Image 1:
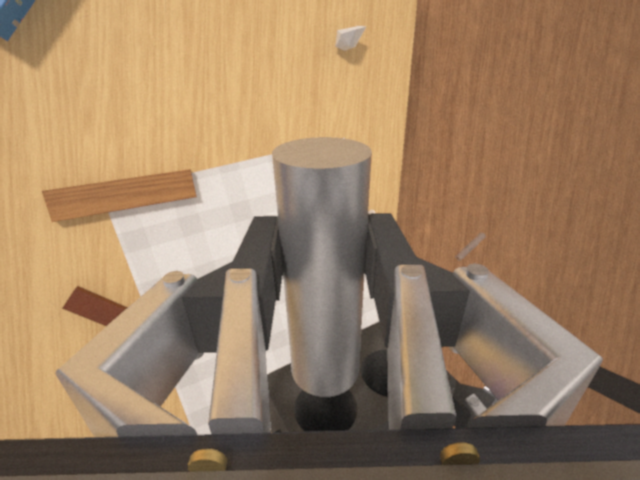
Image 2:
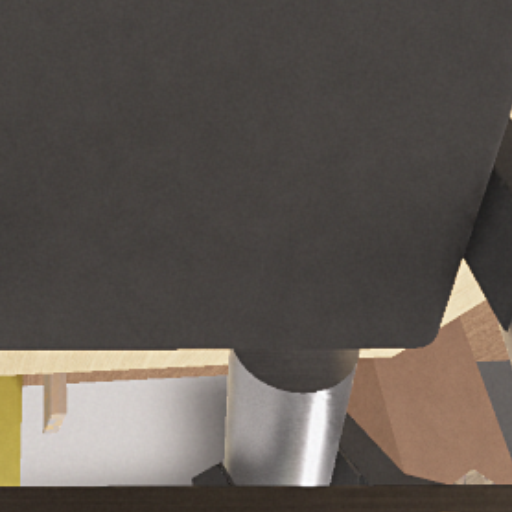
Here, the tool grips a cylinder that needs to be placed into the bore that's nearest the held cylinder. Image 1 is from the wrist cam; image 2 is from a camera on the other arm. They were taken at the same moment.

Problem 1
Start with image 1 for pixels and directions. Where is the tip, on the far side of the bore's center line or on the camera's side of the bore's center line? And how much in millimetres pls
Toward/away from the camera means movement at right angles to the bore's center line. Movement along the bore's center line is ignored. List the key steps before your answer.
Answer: Image 1: tip at [325, 366], bore at [325, 407]
Image 2: tip at [294, 334], bore at [312, 262]
Let g be the gap along the axis, d the offset away from image 1's camera, and s the offset to the right in image 1
s ≈ 0.1 mm
In image 1 it looks 14.8 mm out along the axis: 0.55 g + 0.84 d = 14.8
In image 2 it looks 15.1 mm out along the axis: 0.69 g - 0.51 d + 0.51 s = 15.1
Solving: g = 23.5 mm, d = 2.2 mm
Answer: 2.2 mm to the far side
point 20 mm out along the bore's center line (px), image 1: [325, 377]
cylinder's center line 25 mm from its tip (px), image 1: [324, 320]
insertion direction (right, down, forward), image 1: [0.02, 0.85, 0.52]
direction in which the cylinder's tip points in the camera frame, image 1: [0.02, 0.85, 0.52]
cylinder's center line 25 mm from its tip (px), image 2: [285, 403]
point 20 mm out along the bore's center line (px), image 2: [302, 331]
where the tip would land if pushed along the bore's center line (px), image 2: [304, 255]
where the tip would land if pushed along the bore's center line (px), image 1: [325, 402]
